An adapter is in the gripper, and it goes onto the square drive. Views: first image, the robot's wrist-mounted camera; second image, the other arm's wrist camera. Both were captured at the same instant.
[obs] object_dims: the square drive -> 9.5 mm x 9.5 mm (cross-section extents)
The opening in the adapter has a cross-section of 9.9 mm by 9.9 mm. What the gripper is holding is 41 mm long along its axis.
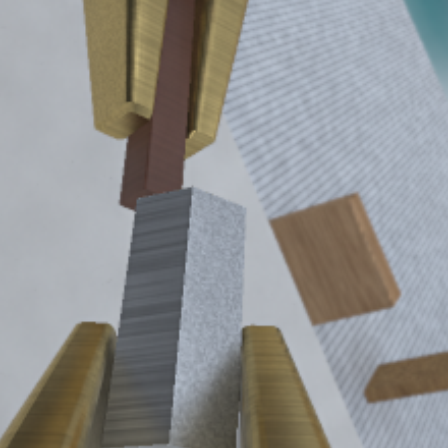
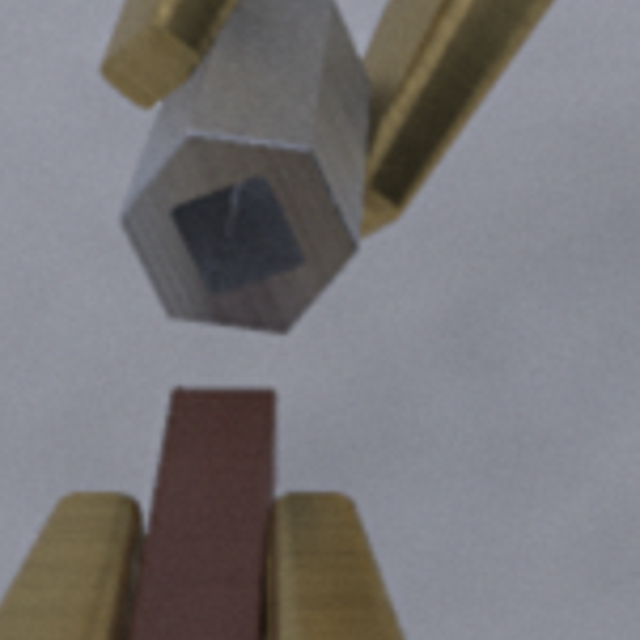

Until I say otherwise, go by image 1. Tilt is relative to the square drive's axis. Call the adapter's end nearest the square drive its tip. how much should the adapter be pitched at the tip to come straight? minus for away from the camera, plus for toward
+2°

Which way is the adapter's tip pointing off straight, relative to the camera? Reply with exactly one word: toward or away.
away

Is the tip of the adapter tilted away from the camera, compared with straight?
Yes

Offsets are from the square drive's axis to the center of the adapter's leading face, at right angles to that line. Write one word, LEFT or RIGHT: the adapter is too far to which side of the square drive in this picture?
RIGHT

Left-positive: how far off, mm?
-8.0 mm

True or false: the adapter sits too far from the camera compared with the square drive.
False

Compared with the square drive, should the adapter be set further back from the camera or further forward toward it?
Further back

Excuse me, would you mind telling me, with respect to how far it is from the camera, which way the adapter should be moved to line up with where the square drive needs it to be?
Farther from the camera

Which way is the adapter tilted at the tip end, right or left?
Right

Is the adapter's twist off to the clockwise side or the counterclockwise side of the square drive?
clockwise

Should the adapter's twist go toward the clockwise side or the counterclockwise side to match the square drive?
counterclockwise

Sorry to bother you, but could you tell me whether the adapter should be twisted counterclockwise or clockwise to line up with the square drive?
Counterclockwise
